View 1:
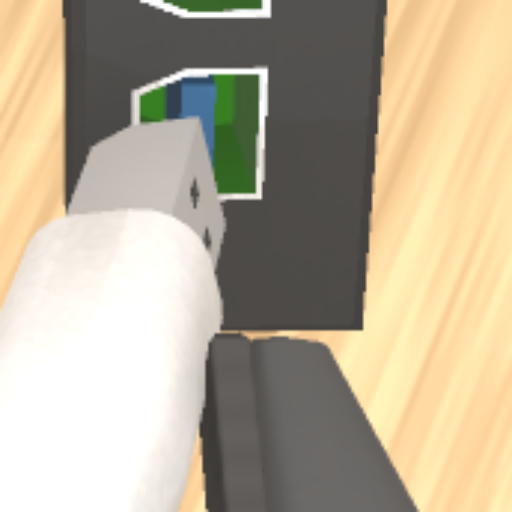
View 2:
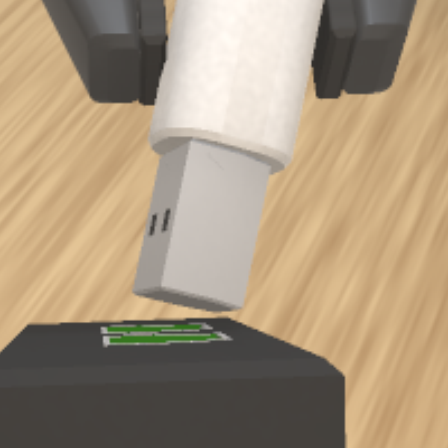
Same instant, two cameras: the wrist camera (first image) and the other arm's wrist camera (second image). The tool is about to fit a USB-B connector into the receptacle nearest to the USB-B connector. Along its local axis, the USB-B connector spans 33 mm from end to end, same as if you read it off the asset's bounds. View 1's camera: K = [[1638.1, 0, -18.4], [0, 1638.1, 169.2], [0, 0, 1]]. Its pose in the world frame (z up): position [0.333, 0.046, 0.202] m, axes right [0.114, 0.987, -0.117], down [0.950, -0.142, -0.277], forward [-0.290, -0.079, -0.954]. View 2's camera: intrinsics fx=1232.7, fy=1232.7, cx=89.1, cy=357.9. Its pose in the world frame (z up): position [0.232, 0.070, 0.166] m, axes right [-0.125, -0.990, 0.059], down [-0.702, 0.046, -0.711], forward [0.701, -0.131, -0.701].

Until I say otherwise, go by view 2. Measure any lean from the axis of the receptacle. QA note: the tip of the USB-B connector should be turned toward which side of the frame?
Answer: Right
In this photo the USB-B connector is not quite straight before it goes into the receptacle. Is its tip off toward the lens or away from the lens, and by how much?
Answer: Toward the lens, 9°
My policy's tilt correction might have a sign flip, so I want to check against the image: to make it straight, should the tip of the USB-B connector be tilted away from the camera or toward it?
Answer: The tip should be tilted away from the camera.
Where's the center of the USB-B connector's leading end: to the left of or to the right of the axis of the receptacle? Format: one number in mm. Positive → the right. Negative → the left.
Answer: 2.7
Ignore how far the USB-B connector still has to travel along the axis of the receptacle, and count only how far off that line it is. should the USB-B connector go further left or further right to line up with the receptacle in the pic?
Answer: further left
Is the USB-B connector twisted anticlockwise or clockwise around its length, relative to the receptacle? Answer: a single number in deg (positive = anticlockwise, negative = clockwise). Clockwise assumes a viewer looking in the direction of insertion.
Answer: 14
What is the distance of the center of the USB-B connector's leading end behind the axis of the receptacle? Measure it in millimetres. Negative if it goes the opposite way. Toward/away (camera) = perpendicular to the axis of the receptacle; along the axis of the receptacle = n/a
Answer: 2.1
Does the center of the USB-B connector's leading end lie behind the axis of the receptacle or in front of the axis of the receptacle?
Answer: behind
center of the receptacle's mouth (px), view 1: (198, 135)
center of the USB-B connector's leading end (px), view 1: (157, 175)
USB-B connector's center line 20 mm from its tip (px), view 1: (98, 367)
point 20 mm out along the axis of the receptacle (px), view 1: (238, 280)
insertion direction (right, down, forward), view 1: [0.02, -0.40, 0.91]
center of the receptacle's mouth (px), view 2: (155, 328)
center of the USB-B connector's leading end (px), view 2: (187, 302)
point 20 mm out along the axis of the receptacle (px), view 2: (147, 72)
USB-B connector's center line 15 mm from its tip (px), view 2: (224, 121)
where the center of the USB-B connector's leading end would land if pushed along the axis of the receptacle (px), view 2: (188, 326)
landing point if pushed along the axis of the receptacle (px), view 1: (155, 163)
